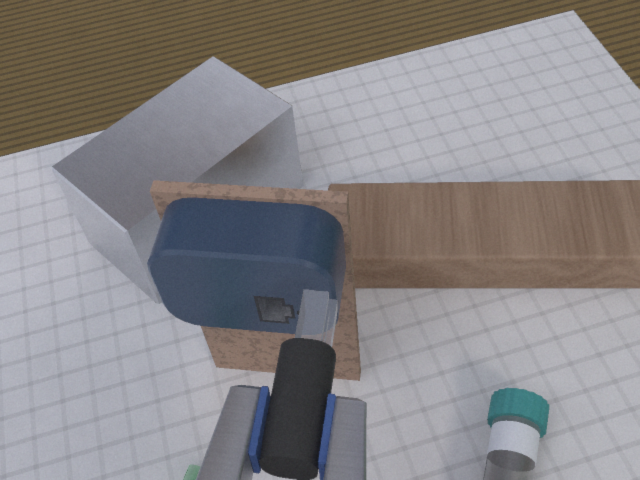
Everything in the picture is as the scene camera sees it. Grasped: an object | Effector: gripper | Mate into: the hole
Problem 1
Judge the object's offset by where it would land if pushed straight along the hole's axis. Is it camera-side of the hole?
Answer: Yes.

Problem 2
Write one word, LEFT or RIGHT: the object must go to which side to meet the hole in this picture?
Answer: LEFT

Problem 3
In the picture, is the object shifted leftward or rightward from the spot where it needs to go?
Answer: It's shifted rightward.
